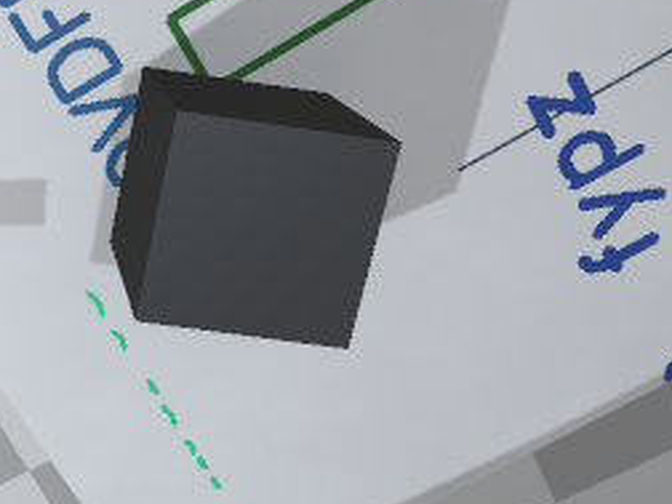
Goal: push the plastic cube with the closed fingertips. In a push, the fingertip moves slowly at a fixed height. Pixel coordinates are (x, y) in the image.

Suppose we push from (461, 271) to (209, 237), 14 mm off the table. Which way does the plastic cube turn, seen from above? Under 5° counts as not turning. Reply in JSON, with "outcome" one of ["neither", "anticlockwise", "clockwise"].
{"outcome": "clockwise"}
